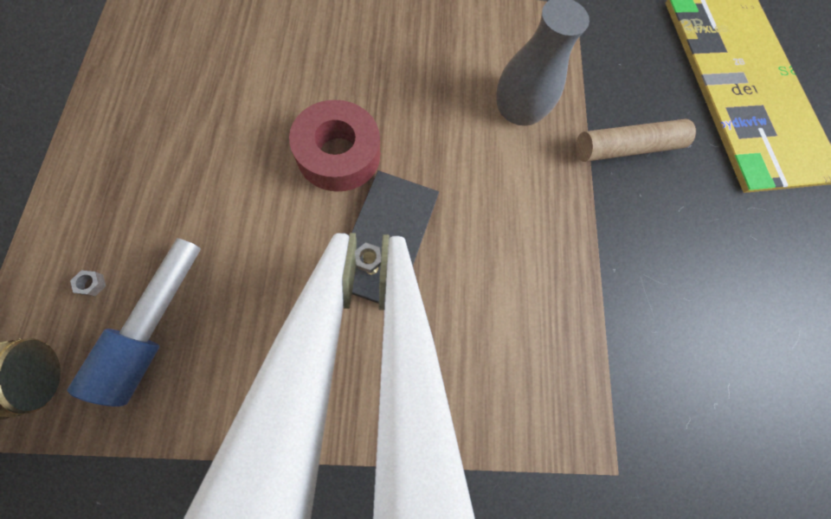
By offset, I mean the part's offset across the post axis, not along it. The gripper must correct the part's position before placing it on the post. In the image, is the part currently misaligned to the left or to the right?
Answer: To the left
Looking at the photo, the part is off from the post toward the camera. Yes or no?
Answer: Yes
